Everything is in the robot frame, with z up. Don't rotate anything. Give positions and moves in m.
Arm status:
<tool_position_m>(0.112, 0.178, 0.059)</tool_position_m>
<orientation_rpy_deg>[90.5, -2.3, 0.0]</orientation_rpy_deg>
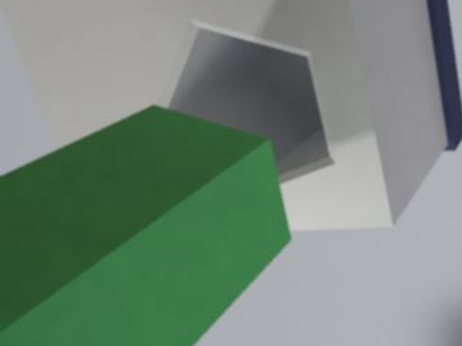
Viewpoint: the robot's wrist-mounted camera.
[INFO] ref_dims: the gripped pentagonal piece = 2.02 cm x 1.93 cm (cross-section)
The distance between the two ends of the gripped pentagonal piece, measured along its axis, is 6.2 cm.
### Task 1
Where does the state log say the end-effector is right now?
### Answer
(0.112, 0.178, 0.059)
